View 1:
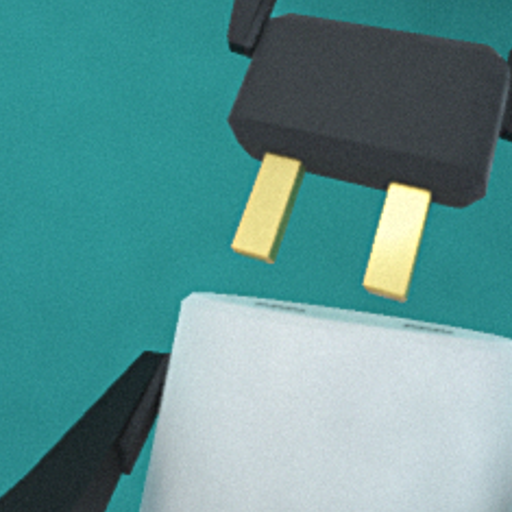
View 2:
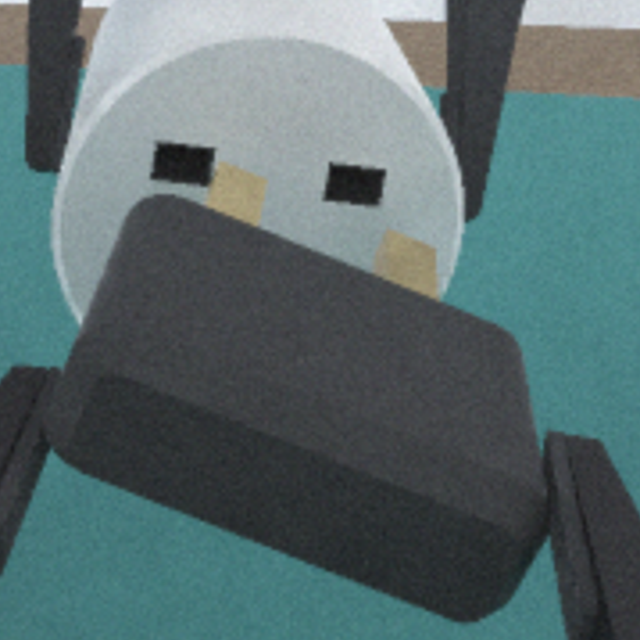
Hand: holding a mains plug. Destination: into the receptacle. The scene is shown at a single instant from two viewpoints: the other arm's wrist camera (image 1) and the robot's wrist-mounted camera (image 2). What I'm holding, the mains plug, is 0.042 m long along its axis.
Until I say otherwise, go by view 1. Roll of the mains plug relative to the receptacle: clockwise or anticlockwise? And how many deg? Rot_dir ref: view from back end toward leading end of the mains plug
clockwise, 12°

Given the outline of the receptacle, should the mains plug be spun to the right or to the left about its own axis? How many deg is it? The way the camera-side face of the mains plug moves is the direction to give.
right, 12°

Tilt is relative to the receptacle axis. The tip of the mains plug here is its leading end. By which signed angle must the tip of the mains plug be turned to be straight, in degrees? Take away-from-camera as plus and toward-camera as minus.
+7°

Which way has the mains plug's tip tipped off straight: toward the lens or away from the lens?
Toward the lens, by 7°.

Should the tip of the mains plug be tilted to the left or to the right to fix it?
The tip should be tilted to the right.

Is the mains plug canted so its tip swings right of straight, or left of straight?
Left

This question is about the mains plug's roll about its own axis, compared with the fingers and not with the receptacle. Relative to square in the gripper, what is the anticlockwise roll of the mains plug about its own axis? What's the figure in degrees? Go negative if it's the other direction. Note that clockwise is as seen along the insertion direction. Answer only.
-17

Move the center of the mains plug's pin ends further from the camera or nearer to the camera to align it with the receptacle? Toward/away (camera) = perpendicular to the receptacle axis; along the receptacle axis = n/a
nearer

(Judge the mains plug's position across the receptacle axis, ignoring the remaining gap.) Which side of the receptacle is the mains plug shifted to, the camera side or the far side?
The far side, 2.1 mm.
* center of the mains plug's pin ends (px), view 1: (316, 276)
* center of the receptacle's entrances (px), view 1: (353, 317)
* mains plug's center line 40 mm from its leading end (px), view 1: (385, 54)
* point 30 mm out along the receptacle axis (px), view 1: (377, 122)
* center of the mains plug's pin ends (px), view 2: (321, 214)
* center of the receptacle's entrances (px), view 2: (269, 174)
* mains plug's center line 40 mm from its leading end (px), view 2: (295, 479)
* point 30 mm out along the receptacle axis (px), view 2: (291, 311)
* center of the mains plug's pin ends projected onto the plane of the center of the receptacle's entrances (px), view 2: (317, 195)
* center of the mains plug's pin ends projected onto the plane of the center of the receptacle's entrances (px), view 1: (311, 311)
